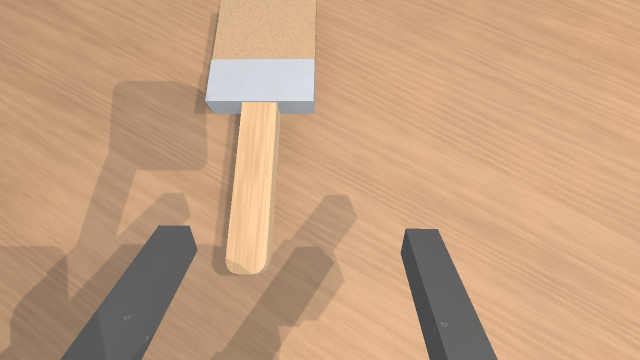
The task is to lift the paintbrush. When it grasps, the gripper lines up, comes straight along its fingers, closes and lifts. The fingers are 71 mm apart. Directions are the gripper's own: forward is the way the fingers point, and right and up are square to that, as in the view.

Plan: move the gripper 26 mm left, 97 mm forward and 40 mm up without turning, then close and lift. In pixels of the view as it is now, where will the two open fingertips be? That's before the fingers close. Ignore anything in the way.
(199, 58) and (328, 58)

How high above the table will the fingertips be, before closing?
11 mm

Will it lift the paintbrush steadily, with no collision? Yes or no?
Yes

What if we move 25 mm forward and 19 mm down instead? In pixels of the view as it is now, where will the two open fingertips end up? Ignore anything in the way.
(226, 227) and (384, 230)
